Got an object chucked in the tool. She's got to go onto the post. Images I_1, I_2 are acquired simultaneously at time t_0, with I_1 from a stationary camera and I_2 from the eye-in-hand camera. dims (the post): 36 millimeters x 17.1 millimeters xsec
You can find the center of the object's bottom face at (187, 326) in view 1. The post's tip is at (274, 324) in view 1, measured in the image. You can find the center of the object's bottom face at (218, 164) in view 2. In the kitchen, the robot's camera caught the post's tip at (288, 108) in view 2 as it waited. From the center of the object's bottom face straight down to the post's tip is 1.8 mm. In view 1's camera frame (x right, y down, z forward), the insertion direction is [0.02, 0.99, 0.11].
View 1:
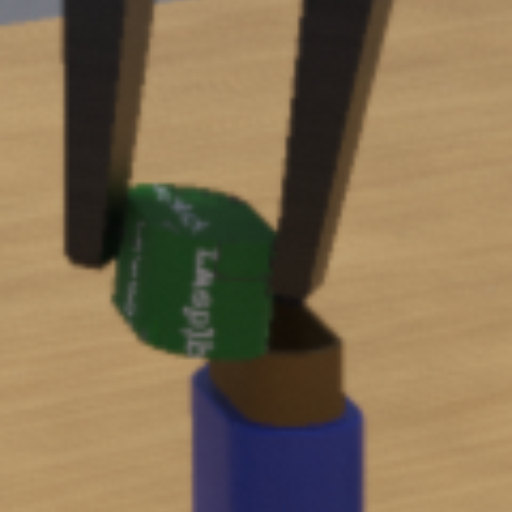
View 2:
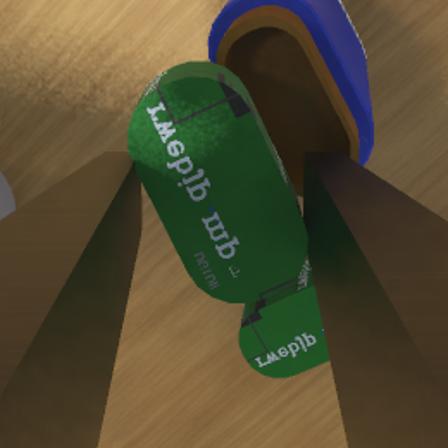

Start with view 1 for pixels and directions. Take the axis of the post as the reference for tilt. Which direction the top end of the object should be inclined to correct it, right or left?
It should be inclined to the left.
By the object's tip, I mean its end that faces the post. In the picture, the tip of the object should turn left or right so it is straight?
right
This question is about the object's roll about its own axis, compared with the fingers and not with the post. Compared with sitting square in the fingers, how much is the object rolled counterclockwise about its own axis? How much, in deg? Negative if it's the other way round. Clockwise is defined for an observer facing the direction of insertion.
25.4
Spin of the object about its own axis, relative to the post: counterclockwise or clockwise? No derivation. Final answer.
clockwise
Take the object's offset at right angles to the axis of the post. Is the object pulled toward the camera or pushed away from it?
pulled
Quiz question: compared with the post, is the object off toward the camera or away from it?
Toward it
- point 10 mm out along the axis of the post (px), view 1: (274, 265)
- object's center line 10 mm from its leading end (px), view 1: (194, 268)
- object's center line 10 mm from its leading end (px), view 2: (218, 178)
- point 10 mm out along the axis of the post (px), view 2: (285, 123)
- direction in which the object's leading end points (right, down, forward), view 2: [0.00, -0.19, 0.98]
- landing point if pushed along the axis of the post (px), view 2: (220, 161)
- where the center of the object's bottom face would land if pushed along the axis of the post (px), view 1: (187, 337)
